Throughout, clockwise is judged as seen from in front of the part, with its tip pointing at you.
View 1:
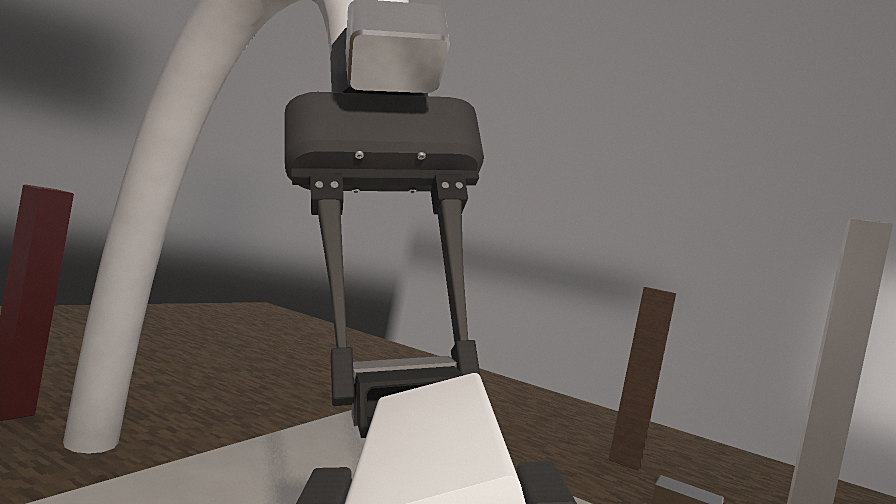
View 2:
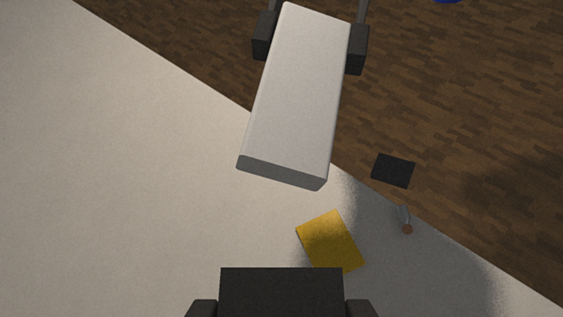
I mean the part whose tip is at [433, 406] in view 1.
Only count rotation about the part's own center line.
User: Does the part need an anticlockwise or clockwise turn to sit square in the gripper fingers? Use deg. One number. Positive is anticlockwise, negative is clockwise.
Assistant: 13.6
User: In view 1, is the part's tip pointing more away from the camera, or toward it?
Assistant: Away
